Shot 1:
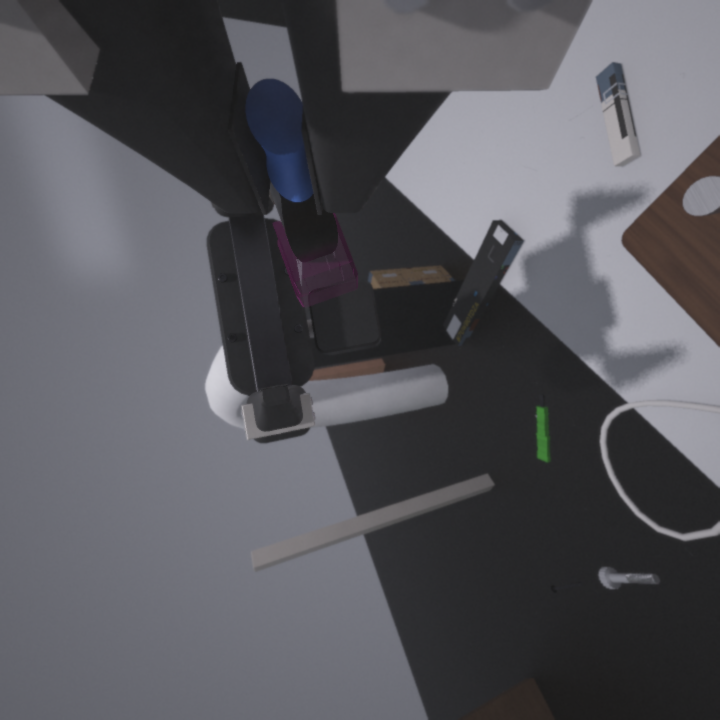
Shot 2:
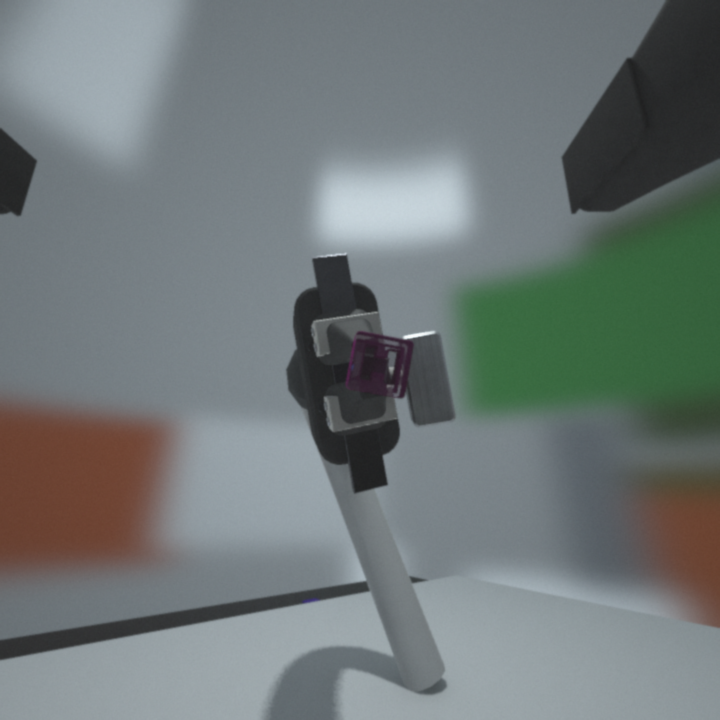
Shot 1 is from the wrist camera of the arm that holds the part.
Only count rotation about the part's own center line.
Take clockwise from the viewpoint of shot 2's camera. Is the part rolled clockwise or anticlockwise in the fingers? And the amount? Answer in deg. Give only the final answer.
clockwise, 21 degrees
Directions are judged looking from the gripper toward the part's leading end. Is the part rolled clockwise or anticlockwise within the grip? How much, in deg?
anticlockwise, 21 degrees
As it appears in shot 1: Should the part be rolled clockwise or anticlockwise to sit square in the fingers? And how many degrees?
clockwise, 21 degrees
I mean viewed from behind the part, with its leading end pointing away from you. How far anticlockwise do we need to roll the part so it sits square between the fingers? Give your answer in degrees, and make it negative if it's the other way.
-21
